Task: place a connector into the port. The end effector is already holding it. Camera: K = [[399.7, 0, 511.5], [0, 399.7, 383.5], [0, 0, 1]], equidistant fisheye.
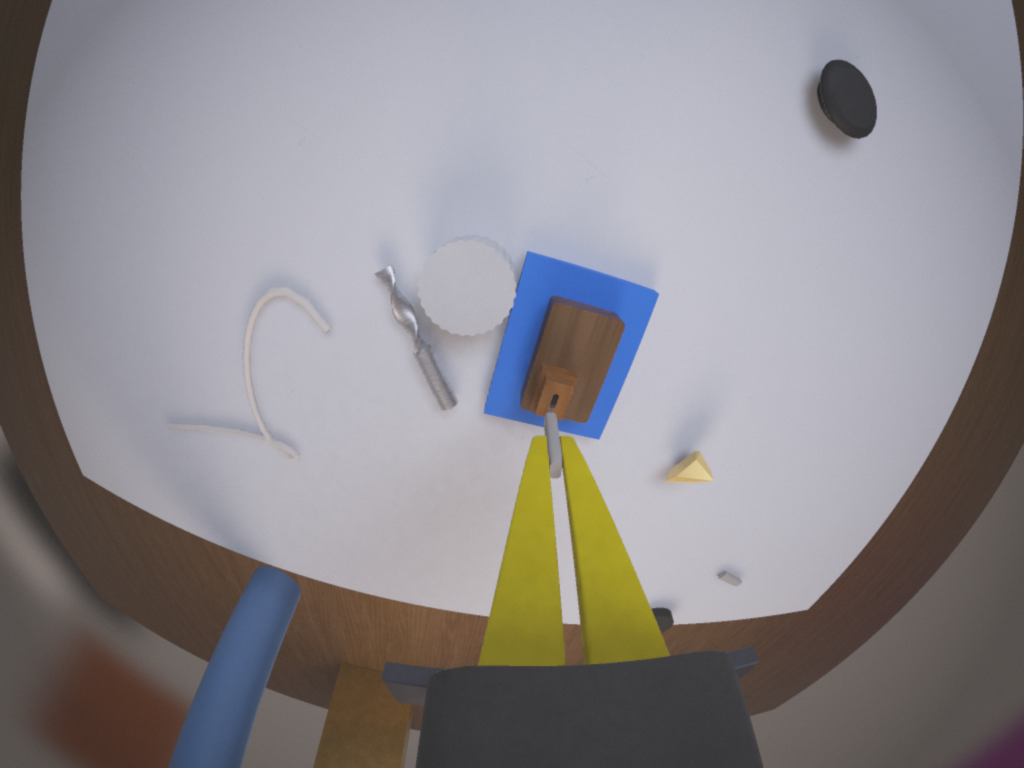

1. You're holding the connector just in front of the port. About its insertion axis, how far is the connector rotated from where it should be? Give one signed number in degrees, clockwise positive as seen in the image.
-14°

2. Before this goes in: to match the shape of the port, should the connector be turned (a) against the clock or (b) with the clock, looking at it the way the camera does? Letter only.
b

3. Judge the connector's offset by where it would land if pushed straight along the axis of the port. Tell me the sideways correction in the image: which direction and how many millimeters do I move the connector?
Right, 3.6 mm

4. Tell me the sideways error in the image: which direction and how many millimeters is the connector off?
Left, 3.6 mm

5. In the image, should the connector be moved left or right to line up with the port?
Right

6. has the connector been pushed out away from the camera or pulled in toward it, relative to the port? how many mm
pushed out away from the camera, 6.6 mm

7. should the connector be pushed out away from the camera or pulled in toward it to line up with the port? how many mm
pulled in toward the camera, 6.6 mm

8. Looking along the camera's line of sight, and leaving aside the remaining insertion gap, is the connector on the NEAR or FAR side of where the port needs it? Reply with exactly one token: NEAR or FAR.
FAR
